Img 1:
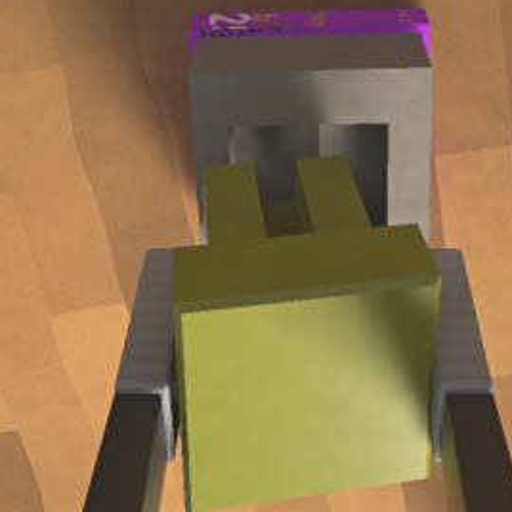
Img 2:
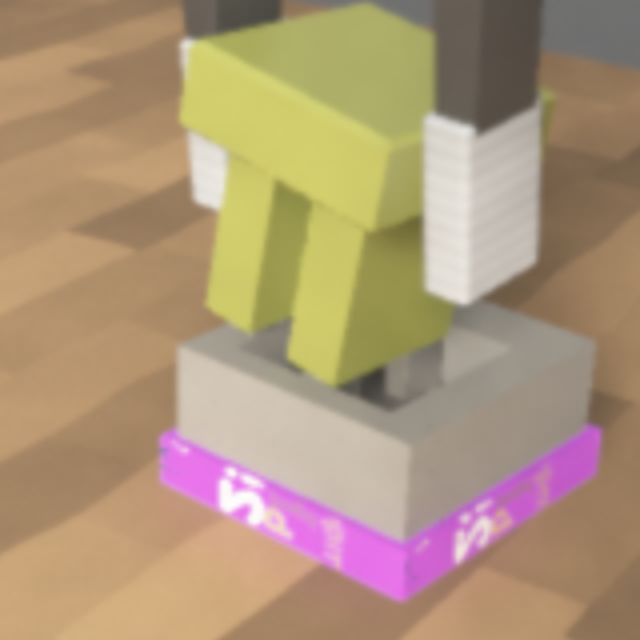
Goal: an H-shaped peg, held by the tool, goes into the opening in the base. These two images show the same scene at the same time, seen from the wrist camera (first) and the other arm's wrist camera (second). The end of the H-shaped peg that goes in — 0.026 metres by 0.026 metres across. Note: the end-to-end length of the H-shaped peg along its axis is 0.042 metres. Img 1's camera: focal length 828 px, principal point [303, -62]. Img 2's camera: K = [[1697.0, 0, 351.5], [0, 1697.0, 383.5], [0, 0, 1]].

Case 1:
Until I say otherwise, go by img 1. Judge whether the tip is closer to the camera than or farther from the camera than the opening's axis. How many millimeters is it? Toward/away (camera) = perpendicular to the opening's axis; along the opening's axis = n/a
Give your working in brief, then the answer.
Img 1: tip at [274, 217], opening at [309, 194]
Img 2: tip at [326, 327], opening at [375, 347]
Let g be the gap along the axis, d the offset away from img 1's camera, and s the offset to the right in img 1
s ≈ -6.6 mm
In img 1 it looks 4.2 mm out along the axis: 0.57 g + 0.82 d + 0.03 s = 4.2
In img 2 it looks 2.6 mm out along the axis: 0.9 g - 0.33 d - 0.28 s = 2.6
Solving: g = 2.2 mm, d = 3.8 mm
=> 3.8 mm farther

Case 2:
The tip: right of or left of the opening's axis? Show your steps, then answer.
Tip at [274, 217], opening at [309, 194]
Gap along the axis ≈ 2.2 mm
Pushed straight in, it lands at [274, 210]
Its miss has a component of 34.6 px left
Scale that way ≈ 5.27 px/mm
Offset = 34.6 / 5.27 = 6.6 mm
=> left

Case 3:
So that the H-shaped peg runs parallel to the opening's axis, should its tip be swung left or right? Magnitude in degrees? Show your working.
Tip at [274, 217]
30 mm back along its center line: [298, 336]
If it were straight, that would be at [267, 339]
The difference has a component of 30.9 px right
At about 6.51 px/mm, that's 30.9 / 6.51 = 4.7 mm
Its rear end leans asin(4.7 / 30) = 9° that way, so its tip points left
=> 9 deg right

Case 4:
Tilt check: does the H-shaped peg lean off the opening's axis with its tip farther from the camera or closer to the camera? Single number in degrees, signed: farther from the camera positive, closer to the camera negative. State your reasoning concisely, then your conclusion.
Tip at [274, 217]
30 mm back along its center line: [298, 336]
If it were straight, that would be at [267, 339]
The difference has a component of 2.7 px closer to the camera
At about 5.25 px/mm, that's 2.7 / 5.25 = 0.5 mm
Its rear end leans asin(0.5 / 30) = 1° that way, so its tip points farther from the camera
=> +1

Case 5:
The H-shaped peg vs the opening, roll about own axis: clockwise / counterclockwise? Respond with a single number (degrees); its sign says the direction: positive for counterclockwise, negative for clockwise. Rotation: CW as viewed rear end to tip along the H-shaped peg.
-2
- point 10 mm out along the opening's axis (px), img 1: [309, 227]
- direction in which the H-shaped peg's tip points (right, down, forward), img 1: [-0.16, -0.29, 0.95]
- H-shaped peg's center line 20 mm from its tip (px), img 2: [349, 209]
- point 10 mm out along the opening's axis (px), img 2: [379, 286]
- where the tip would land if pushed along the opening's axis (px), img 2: [326, 340]
